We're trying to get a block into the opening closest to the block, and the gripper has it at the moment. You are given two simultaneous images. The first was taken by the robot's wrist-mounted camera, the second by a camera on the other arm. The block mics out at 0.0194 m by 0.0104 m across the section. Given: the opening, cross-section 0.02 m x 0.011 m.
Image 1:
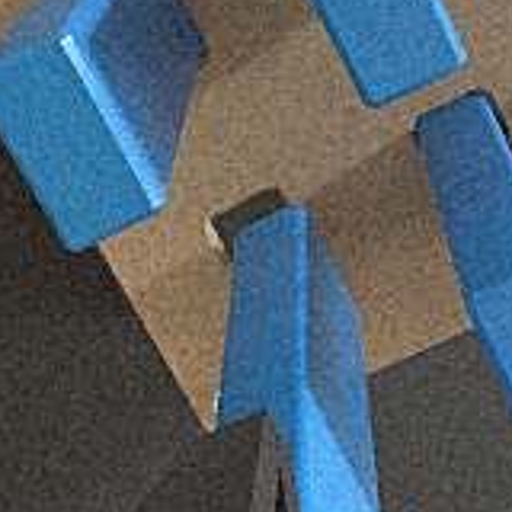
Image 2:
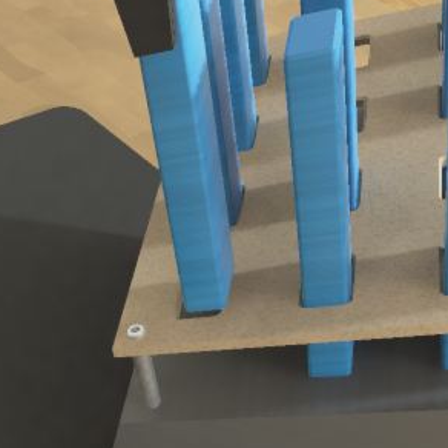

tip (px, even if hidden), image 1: x=298, y=273
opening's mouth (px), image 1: x=274, y=266
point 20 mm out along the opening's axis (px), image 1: x=271, y=322
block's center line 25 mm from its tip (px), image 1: x=298, y=348
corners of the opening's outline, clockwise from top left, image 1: x=205, y=222, x=276, y=188, x=340, y=309, x=271, y=341
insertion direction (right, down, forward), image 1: [-0.02, -0.34, 0.94]
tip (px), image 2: x=210, y=290
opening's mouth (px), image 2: x=201, y=292
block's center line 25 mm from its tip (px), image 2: x=197, y=206
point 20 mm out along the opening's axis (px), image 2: x=190, y=227
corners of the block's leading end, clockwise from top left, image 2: x=198, y=271, x=231, y=268, x=222, y=309, x=188, y=312
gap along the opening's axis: 1.9 mm
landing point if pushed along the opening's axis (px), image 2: x=211, y=295
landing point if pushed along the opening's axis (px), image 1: x=298, y=268
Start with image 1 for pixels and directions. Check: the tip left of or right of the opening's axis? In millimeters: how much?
right, 3.4 mm
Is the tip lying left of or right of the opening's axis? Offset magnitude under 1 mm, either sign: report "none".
right
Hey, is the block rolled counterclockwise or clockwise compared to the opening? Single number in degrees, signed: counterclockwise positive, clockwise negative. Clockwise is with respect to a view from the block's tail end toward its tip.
-1
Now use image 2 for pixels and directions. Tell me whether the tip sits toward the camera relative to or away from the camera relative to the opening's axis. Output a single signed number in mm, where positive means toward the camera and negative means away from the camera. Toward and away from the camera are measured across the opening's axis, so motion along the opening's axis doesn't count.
+2.5
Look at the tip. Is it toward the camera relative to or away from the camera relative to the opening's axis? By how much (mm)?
toward, 2.5 mm
